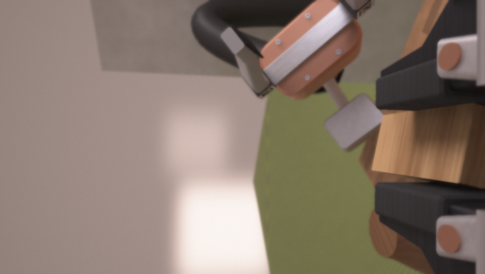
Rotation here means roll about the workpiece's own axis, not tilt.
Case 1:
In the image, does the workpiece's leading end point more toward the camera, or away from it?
away

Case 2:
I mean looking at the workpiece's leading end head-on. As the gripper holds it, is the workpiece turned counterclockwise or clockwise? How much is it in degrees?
counterclockwise, 12 degrees

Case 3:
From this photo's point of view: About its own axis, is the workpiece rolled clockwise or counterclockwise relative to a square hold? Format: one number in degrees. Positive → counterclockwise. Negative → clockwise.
-12

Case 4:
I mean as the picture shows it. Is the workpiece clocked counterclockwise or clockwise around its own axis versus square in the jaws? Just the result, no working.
clockwise

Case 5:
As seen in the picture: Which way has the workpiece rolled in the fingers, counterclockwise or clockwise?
clockwise
